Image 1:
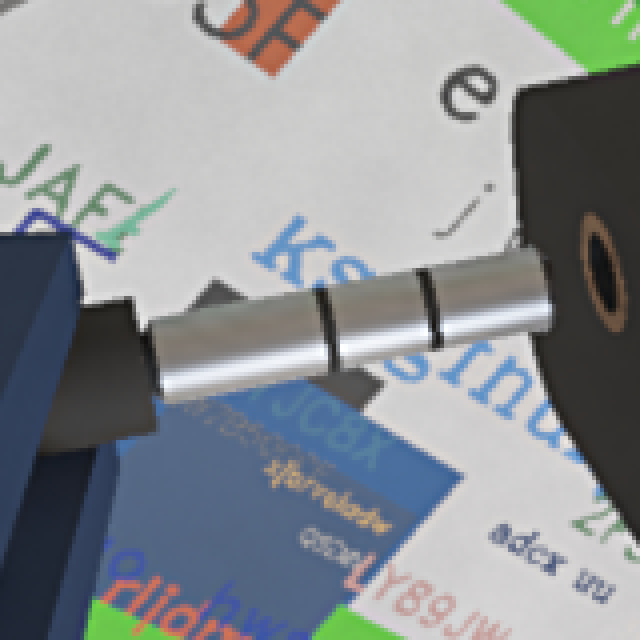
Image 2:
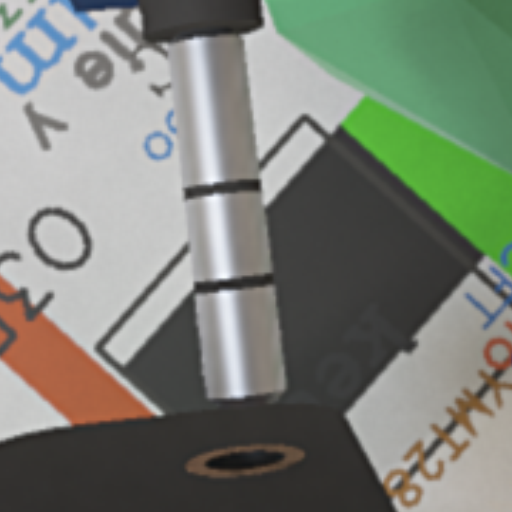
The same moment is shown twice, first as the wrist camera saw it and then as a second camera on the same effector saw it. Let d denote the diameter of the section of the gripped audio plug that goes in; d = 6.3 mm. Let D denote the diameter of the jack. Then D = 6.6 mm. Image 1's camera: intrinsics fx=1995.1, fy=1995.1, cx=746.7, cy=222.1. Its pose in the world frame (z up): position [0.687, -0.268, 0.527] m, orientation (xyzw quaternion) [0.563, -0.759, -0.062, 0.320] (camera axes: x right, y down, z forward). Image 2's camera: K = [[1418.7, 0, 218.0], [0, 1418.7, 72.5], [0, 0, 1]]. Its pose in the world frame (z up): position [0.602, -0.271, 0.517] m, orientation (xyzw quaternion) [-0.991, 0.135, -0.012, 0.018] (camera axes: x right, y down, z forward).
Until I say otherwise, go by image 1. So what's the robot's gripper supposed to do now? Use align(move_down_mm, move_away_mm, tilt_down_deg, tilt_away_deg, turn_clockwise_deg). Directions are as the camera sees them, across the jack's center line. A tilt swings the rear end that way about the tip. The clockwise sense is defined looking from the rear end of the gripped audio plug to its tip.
align(0.0, 1.2, 3, -5, 0)
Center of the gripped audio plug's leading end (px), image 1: (551, 285)
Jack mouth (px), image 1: (603, 273)
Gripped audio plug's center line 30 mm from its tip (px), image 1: (145, 364)
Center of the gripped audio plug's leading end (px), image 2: (248, 404)
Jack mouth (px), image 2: (245, 460)
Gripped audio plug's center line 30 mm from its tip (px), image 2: (203, 32)
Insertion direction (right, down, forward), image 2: [0.10, 0.99, -0.04]
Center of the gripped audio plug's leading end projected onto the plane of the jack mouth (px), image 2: (254, 462)
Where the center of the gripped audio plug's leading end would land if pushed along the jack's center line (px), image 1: (607, 271)
